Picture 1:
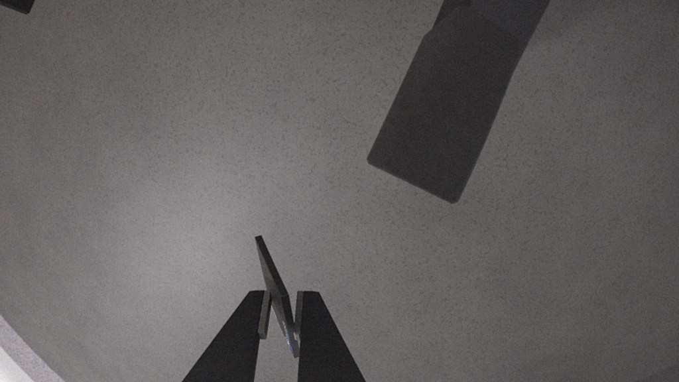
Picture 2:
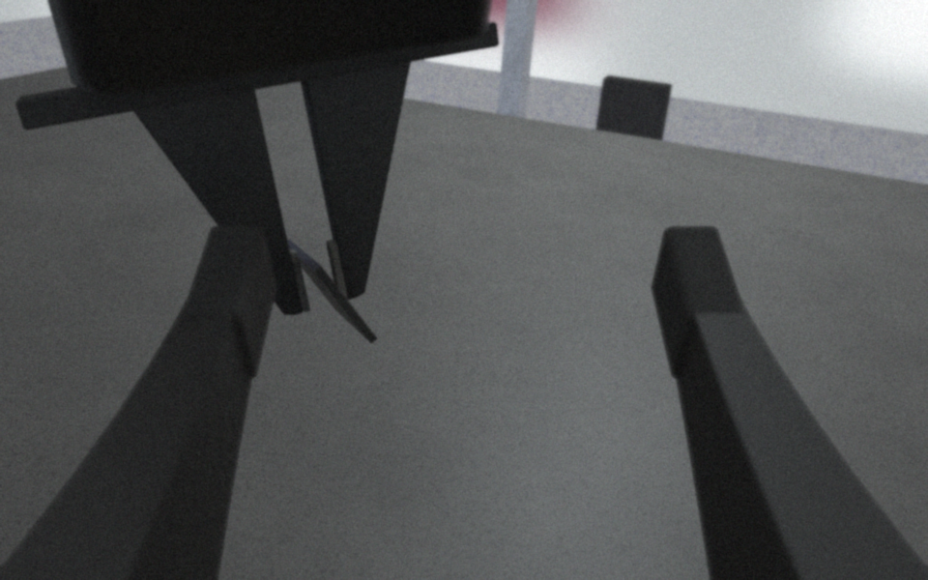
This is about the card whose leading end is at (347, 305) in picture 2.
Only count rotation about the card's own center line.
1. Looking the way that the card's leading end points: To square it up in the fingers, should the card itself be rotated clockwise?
no
